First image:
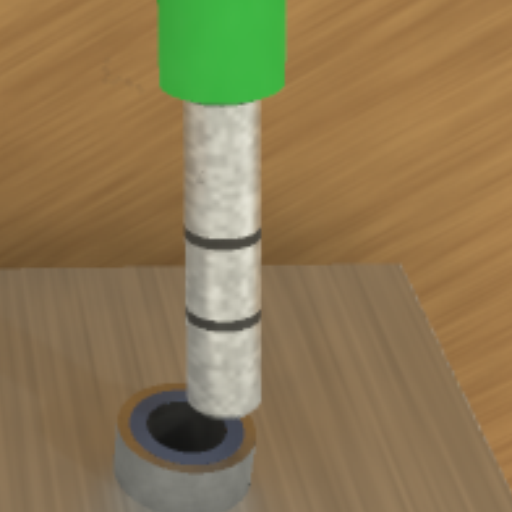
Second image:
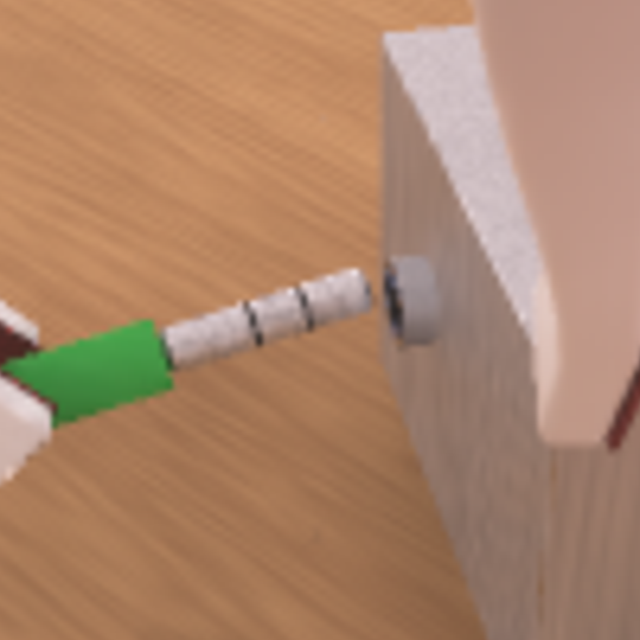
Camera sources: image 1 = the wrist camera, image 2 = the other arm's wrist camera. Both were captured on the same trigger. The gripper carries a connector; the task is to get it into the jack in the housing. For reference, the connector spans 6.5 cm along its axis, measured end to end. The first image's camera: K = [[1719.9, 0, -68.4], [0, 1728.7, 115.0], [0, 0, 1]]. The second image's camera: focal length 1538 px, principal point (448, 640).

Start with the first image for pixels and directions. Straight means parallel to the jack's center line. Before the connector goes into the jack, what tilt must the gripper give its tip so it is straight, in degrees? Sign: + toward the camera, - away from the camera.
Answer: -8°
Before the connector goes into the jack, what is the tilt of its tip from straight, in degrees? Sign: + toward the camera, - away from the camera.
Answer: +8°
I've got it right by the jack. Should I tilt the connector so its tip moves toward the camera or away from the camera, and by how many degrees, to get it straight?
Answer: Tip away from the camera, 8°
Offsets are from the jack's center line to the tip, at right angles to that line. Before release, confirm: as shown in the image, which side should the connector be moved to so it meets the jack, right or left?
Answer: Left
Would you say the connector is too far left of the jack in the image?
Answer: No
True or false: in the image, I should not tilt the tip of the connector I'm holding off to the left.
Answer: False
